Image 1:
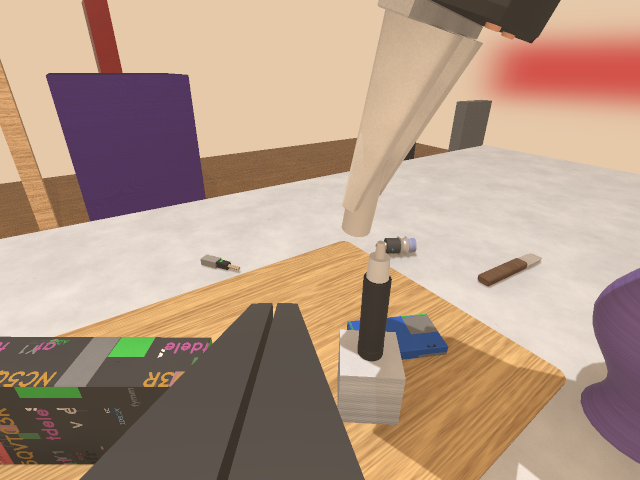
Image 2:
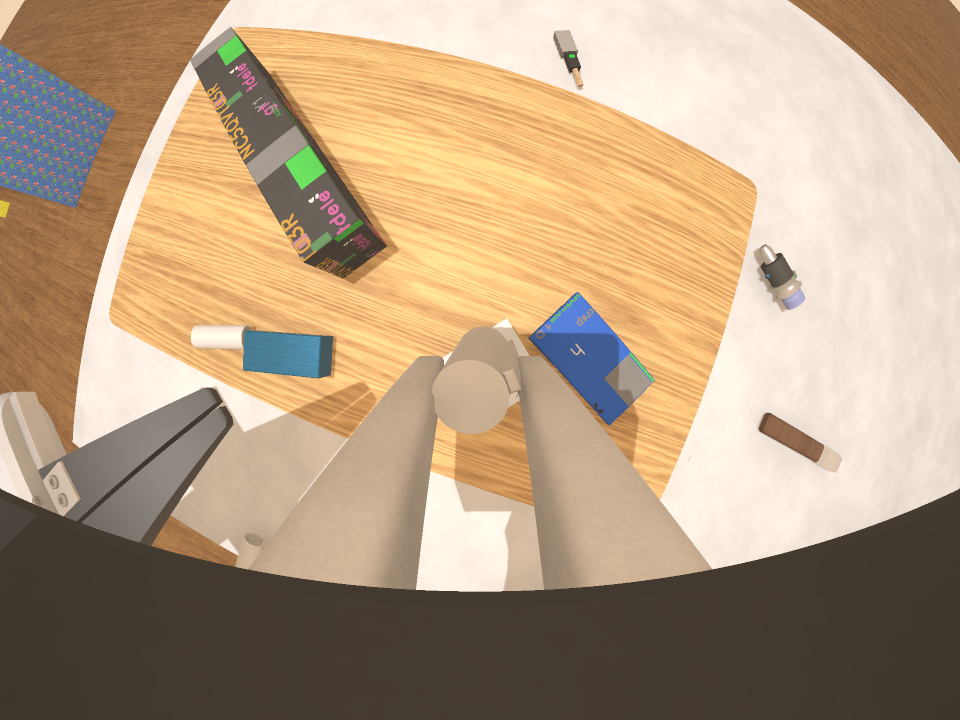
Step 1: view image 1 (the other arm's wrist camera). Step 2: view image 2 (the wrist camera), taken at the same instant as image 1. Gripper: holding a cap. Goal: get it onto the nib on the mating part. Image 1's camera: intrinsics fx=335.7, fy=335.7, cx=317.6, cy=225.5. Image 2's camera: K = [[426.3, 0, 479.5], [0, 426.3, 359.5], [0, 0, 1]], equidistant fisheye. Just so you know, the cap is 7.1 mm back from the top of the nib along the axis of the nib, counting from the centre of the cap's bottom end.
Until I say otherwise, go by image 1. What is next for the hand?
Tilt the cap's back end 7° left and 8° to the far side, pivoting on its leading end. Shift the cap 14.7 mm right. Then slide it straight on.
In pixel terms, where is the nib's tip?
[381, 242]
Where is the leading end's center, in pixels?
[355, 228]
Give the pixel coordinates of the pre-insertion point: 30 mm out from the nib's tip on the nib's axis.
[386, 191]
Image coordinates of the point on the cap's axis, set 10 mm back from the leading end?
[359, 213]
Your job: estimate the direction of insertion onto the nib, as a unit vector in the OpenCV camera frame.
[-0.01, 0.90, 0.43]
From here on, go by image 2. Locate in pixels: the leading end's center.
[483, 352]
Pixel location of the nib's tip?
[502, 392]
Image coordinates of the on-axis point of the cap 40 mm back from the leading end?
[471, 392]
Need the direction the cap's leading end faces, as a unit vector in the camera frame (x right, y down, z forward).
[0.07, -0.23, 0.97]
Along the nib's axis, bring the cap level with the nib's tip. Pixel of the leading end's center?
[483, 351]
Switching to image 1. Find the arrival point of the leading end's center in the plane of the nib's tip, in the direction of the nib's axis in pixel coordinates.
[355, 240]
